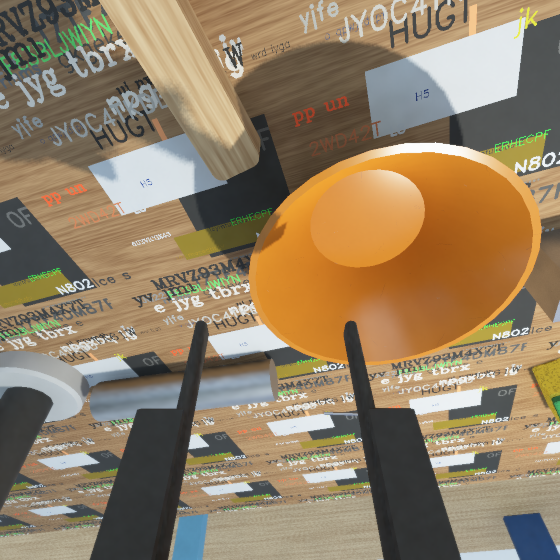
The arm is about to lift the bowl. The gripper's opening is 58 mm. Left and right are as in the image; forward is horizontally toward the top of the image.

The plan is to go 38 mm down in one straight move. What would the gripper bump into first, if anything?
Nothing
